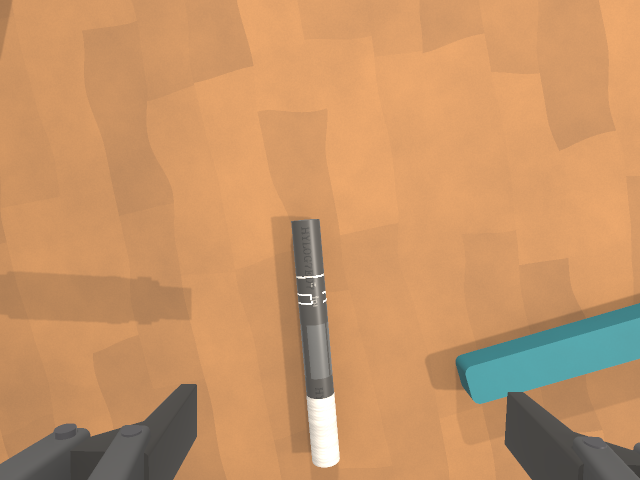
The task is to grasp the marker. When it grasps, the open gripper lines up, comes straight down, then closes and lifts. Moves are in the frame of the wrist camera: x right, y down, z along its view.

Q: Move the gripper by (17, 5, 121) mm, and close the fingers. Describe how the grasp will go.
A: It's held firmly, and lifts cleanly.
